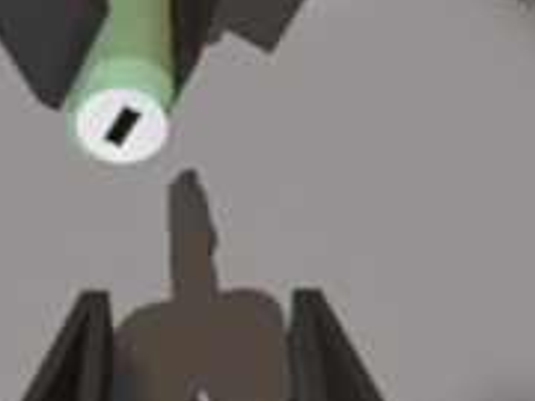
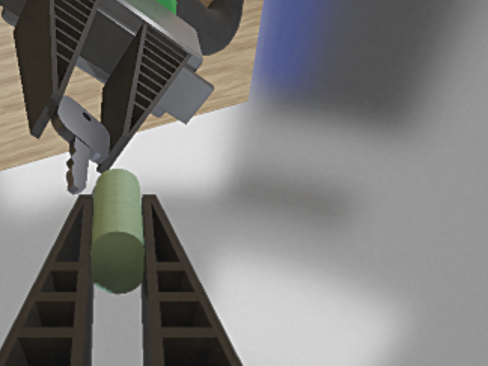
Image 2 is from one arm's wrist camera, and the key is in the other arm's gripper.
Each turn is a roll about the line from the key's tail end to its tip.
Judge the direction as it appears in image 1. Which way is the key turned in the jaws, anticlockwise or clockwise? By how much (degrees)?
anticlockwise, 11.3°
